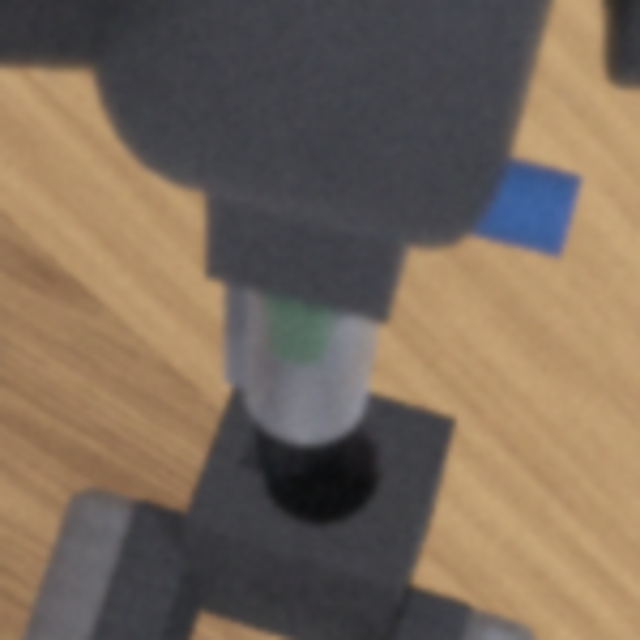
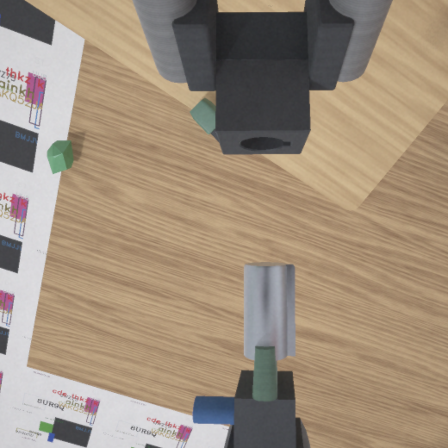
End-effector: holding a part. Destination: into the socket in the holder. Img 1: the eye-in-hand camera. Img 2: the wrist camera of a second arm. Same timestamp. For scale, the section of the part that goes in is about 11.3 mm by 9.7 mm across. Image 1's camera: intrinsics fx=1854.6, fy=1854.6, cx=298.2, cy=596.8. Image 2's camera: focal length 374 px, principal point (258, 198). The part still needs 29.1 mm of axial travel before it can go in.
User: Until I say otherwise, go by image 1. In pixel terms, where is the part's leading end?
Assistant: (306, 390)

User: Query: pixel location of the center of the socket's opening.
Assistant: (320, 468)

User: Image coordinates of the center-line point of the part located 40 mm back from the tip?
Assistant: (339, 71)

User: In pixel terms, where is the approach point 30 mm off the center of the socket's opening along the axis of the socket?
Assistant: (329, 332)

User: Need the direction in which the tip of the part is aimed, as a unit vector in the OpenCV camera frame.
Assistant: [-0.05, 0.36, 0.93]

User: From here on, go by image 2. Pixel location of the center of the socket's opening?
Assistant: (262, 144)

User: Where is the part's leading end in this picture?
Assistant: (265, 264)

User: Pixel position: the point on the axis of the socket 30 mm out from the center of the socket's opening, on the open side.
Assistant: (264, 267)

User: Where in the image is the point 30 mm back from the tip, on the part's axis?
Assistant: (265, 403)

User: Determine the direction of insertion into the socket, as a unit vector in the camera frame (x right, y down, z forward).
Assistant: [-0.01, -0.99, 0.16]

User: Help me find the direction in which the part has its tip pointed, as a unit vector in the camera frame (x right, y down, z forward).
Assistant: [0.00, -1.00, 0.08]

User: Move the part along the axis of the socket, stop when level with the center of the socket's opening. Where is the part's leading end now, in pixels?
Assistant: (264, 138)

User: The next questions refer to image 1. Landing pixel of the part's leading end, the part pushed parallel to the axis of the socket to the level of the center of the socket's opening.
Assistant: (301, 513)

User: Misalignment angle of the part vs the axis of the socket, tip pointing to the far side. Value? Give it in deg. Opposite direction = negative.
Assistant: -5

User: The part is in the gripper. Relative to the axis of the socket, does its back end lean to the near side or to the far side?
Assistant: far side

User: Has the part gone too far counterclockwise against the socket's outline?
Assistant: Yes

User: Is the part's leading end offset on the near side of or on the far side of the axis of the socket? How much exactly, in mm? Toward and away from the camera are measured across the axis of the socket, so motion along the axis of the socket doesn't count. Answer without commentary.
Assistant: near side, 4.6 mm

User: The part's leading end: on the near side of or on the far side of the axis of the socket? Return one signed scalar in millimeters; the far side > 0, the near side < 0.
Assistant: -4.6

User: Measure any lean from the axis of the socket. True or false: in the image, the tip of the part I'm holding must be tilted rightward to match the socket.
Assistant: True

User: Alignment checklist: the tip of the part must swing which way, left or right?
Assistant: right

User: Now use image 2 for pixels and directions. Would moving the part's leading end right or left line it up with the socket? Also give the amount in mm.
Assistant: left, 0.4 mm
